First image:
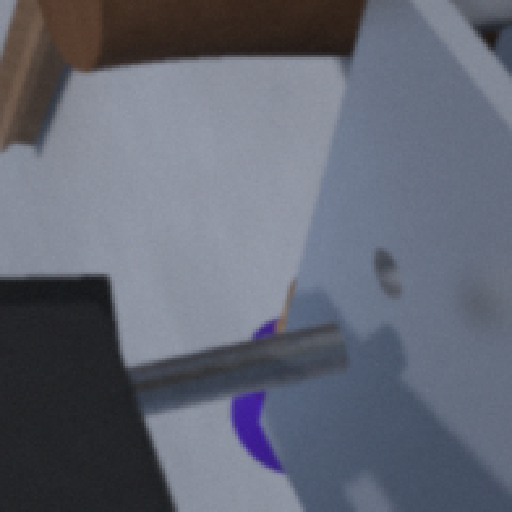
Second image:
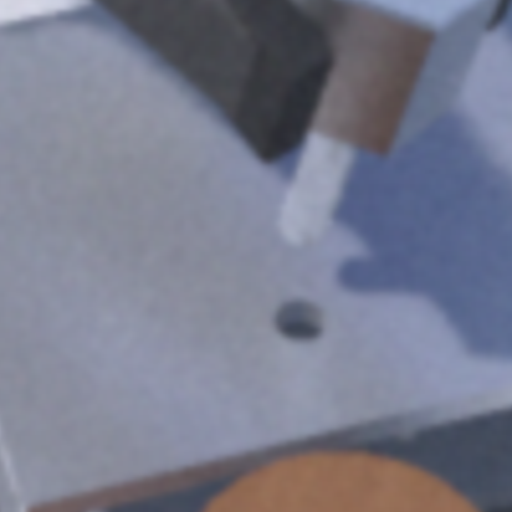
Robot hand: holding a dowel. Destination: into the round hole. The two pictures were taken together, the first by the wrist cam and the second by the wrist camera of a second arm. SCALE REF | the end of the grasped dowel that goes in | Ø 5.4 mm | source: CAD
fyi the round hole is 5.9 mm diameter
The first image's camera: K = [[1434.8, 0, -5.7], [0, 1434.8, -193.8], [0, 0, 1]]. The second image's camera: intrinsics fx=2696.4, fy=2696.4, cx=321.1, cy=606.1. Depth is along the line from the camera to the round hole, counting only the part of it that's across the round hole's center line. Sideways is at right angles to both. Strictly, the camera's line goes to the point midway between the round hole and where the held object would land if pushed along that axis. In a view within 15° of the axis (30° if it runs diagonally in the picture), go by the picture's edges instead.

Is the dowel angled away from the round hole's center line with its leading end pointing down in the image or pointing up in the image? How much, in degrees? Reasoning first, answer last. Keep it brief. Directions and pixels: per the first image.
Leading end at (340, 346)
20 mm back along its center line: (165, 385)
If it were straight, that would be at (174, 395)
The difference has a component of 12.3 px up in the image
At about 10.02 px/mm, that's 12.3 / 10.02 = 1.2 mm
Its rear end leans asin(1.2 / 20) = 3° that way, so its leading end points down in the image
=> 3 degrees down

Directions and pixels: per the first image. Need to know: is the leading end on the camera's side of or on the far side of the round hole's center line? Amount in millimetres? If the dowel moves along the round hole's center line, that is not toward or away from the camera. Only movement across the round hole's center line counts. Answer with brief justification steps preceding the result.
The first image: leading end at (340, 346), round hole at (387, 274)
The second image: leading end at (304, 227), round hole at (300, 320)
Let g be the gap along the axis, d the offset away from the first image's camera, and s the offset downward in the first image
s ≈ 5.8 mm
In the first image it looks 7.5 mm out along the axis: 0.9 g + 0.43 d - 0.01 s = 7.5
In the second image it looks -0.2 mm across the axis (right is positive): 0.99 d + 0.13 s = -0.2
Solving: g = 8.9 mm, d = -1.0 mm
=> 1.0 mm to the camera's side

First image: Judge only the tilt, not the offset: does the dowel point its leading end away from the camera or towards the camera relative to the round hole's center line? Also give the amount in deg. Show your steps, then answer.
If it were straight, the dowel would be seen about 67° from end-on
It's seen about 77° from end-on
Its rear end leans 77 - 67 = 10° away from the camera, so its leading end points towards the camera
=> 10 degrees towards
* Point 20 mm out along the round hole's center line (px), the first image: (229, 319)
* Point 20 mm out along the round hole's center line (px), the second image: (307, 200)
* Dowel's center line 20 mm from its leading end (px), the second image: (344, 116)
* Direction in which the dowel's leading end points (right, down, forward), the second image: [-0.21, 0.44, 0.87]
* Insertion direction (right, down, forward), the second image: [-0.04, 0.54, 0.84]
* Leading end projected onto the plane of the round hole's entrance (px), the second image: (301, 279)
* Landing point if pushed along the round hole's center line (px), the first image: (410, 325)

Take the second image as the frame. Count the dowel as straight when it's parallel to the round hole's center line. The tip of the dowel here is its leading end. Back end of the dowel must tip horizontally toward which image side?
Left

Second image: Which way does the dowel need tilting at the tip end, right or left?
Right

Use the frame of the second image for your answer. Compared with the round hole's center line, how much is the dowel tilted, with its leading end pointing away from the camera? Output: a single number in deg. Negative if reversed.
5

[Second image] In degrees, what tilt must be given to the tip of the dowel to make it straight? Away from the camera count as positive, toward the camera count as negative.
-5°
